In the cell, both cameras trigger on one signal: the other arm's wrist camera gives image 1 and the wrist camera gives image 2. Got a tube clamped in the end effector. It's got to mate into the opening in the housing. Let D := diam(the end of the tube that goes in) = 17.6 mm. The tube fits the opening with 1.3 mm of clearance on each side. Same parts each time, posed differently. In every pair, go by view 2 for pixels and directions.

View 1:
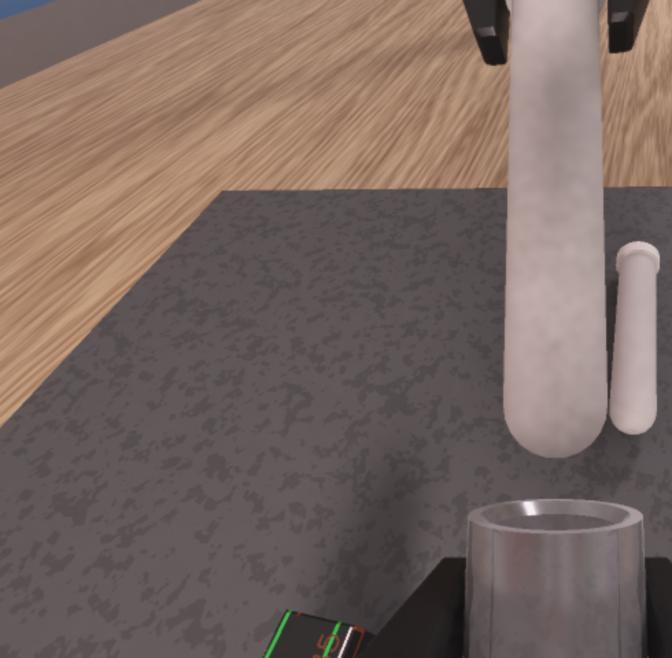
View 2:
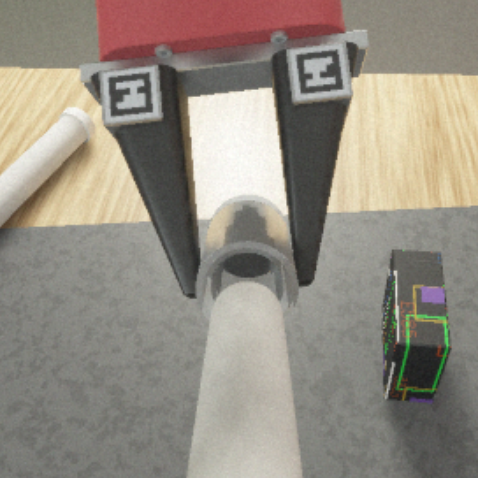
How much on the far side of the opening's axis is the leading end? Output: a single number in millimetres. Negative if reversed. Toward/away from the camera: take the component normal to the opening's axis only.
0.0

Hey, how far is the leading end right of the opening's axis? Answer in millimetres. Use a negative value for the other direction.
0.0

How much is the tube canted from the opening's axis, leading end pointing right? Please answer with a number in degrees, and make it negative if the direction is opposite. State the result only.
0

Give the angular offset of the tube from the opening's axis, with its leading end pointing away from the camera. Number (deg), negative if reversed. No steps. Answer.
0
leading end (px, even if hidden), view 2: (247, 303)
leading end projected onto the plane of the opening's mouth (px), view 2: (247, 290)
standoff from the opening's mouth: 8.8 mm

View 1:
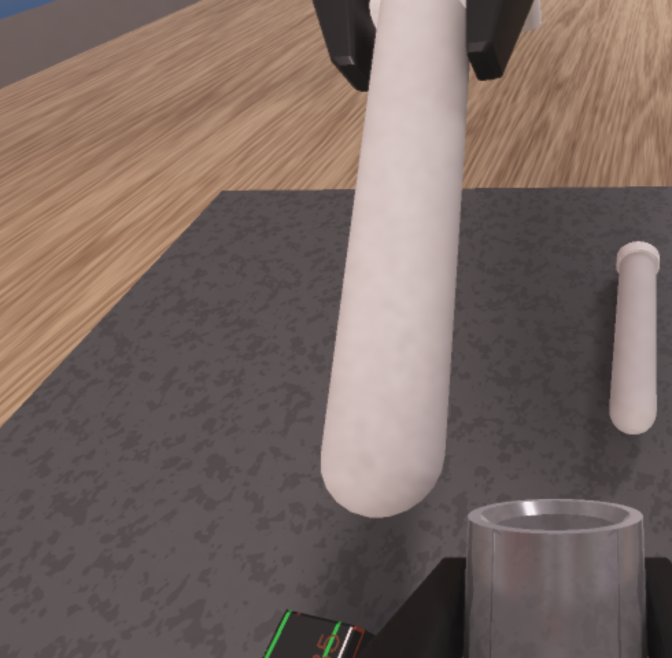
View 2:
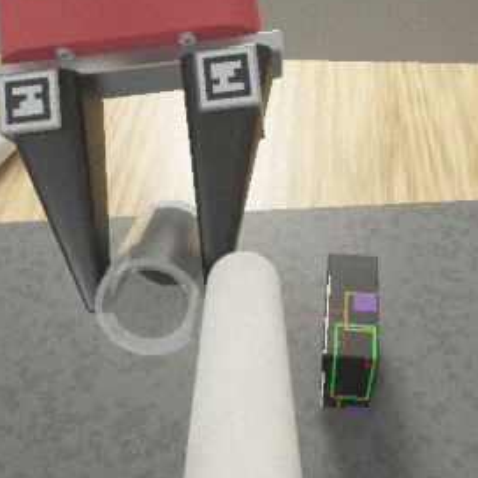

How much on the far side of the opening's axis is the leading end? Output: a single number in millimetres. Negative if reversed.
-15.7

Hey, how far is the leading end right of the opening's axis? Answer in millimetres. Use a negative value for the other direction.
+21.9

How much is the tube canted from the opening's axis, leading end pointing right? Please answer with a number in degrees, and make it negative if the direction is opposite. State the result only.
-1

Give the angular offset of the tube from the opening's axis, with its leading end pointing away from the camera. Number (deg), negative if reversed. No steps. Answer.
-4
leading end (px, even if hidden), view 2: (243, 271)
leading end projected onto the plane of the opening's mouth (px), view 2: (243, 269)
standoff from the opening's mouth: 1.1 mm
